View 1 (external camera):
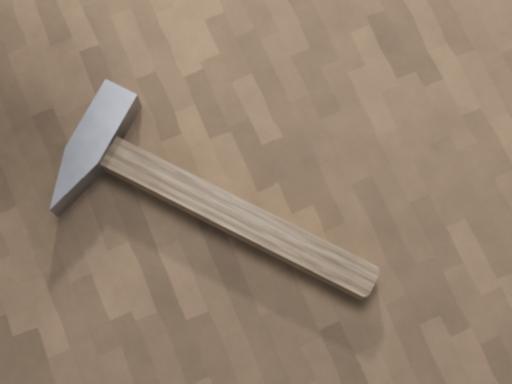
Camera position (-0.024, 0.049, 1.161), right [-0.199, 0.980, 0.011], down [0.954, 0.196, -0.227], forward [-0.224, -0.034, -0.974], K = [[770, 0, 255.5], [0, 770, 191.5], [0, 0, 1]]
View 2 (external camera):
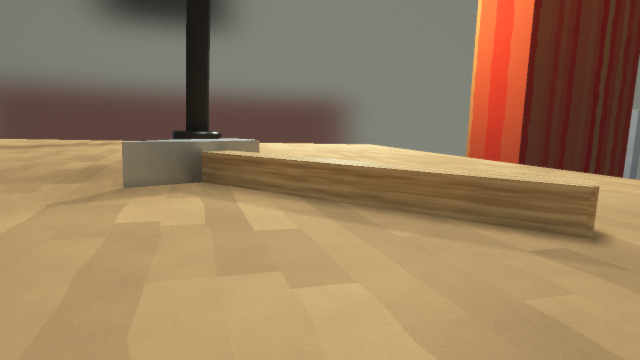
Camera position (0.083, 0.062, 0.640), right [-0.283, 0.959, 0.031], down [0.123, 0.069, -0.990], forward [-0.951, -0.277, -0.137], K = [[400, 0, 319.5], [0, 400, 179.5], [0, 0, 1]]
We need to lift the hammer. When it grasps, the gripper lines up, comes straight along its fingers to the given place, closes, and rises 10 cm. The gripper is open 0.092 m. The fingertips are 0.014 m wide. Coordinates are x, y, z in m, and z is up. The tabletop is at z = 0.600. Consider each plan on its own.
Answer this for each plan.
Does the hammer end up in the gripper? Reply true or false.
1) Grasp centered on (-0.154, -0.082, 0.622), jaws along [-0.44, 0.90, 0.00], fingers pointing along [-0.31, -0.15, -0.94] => false
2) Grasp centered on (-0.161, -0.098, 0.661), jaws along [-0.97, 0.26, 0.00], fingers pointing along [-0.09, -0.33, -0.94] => false
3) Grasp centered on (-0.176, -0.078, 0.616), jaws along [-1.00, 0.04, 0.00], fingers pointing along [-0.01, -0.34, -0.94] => true
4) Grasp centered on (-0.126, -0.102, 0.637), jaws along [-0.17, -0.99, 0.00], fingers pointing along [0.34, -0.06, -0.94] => false
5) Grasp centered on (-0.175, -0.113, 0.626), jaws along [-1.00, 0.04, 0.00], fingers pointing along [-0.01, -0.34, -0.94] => false
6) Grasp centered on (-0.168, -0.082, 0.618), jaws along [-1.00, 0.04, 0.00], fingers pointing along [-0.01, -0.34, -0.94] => true
